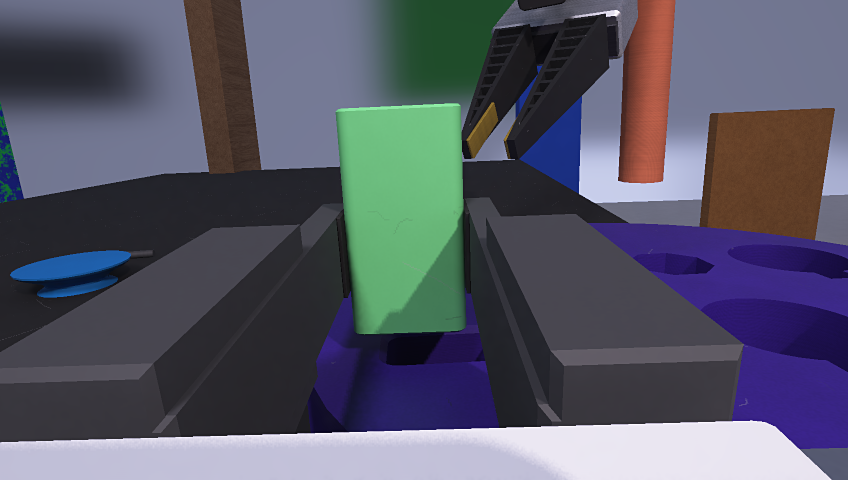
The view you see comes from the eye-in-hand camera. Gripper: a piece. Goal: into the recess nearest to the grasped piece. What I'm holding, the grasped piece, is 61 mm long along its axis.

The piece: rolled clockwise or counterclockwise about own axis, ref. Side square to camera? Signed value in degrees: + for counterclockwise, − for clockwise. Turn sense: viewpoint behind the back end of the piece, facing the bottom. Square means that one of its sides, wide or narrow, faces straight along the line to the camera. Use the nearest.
-4
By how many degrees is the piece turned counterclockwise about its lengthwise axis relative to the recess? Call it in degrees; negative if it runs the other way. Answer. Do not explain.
-2
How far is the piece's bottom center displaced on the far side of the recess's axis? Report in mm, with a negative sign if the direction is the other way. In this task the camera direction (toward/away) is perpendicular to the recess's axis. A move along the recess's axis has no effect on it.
0.6
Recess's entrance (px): [442, 343]
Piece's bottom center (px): [411, 321]
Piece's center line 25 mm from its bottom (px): [406, 239]
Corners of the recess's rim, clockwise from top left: [388, 332], [493, 326], [505, 356], [384, 362]
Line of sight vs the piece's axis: 67 deg
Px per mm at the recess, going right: 3.3
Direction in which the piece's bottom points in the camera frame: [0.04, 0.97, 0.24]
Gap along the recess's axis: 7.2 mm
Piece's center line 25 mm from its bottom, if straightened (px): [406, 239]
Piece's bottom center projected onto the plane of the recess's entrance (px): [412, 343]
